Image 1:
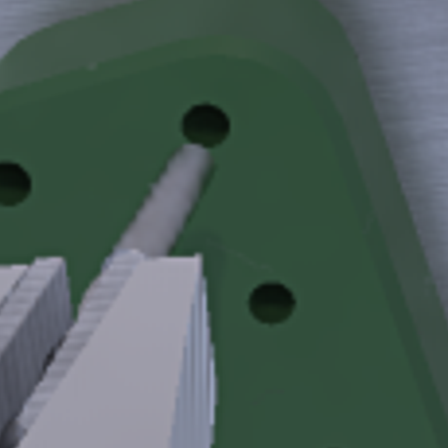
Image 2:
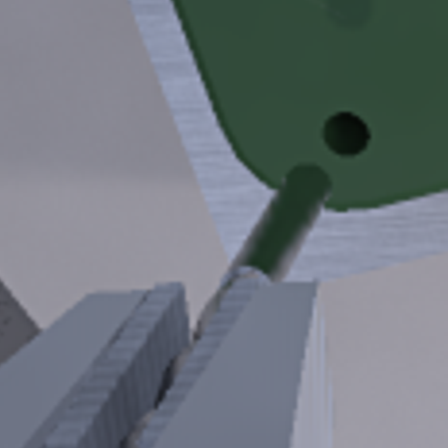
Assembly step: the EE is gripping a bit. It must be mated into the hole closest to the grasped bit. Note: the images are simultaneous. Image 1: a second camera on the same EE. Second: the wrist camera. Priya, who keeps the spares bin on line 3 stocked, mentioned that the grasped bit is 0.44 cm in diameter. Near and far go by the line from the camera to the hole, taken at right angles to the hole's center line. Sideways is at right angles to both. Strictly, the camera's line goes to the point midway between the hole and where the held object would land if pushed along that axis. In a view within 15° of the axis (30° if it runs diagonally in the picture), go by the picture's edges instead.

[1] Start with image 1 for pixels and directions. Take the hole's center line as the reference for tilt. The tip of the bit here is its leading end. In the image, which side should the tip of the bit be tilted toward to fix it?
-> Left
